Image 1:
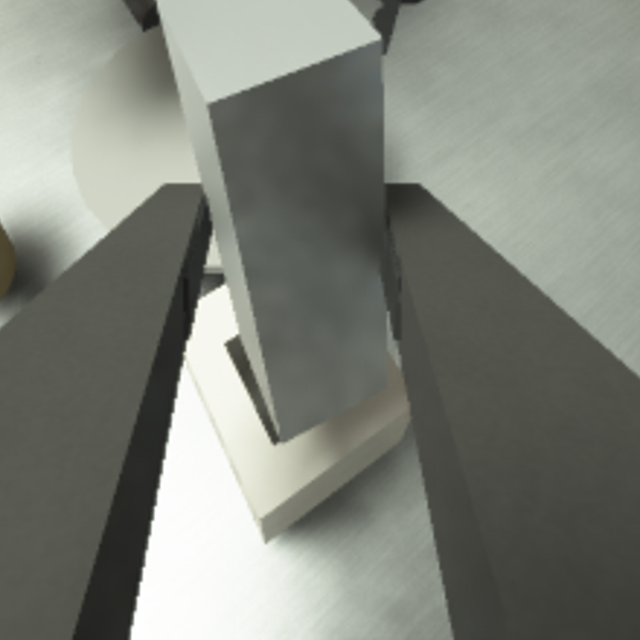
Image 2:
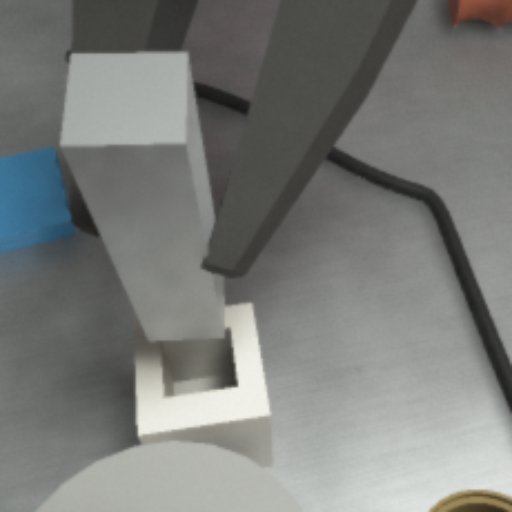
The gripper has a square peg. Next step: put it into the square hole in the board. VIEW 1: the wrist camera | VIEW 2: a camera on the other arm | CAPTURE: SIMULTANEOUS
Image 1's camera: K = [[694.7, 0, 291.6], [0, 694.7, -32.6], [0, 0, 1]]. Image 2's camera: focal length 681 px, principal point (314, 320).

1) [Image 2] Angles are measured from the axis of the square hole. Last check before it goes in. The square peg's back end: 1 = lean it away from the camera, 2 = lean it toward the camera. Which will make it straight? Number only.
1
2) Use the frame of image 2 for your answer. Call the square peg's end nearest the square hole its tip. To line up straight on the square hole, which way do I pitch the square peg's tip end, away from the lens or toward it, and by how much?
Toward the lens, 10.7°
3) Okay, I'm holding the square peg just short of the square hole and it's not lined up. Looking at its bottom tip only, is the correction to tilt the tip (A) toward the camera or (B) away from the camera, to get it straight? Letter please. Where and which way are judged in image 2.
A
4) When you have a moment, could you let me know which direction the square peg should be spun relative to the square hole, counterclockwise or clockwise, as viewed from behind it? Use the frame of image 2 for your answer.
Counterclockwise
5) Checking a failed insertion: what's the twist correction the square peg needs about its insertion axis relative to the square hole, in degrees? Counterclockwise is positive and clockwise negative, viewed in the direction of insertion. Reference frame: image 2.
6.5°
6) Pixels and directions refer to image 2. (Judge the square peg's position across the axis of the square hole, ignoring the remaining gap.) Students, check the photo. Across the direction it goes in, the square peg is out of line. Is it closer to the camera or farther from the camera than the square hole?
Farther
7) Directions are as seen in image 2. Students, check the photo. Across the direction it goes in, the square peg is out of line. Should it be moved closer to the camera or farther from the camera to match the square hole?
Closer
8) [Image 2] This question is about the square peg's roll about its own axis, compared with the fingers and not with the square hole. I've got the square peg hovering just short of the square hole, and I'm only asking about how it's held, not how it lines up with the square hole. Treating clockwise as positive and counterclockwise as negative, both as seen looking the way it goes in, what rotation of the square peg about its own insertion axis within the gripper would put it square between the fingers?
24.1°
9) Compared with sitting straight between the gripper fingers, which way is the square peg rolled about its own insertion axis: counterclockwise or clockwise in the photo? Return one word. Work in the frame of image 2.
counterclockwise
